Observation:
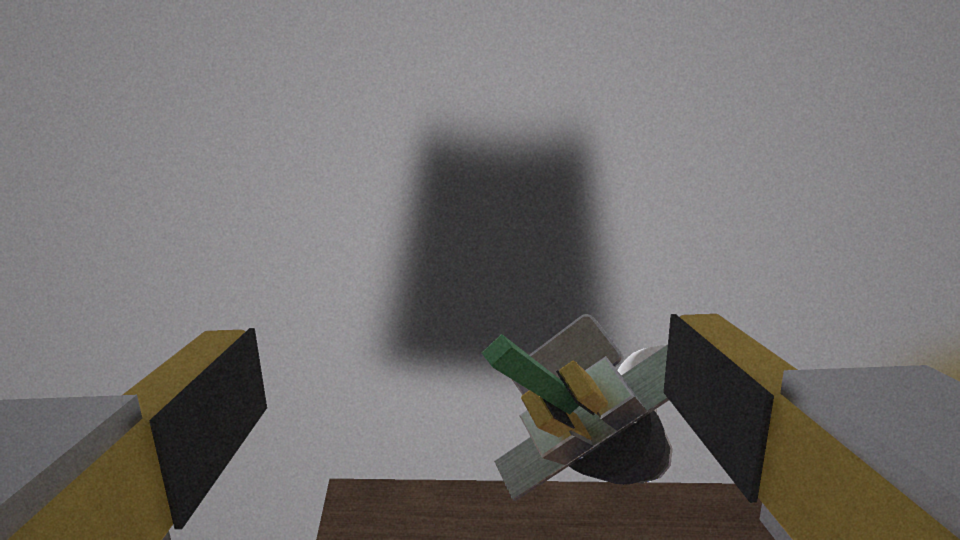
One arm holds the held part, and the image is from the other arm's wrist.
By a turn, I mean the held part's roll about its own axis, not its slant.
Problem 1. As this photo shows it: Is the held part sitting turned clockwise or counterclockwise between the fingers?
counterclockwise

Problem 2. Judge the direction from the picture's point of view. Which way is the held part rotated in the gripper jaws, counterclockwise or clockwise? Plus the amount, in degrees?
counterclockwise, 9°
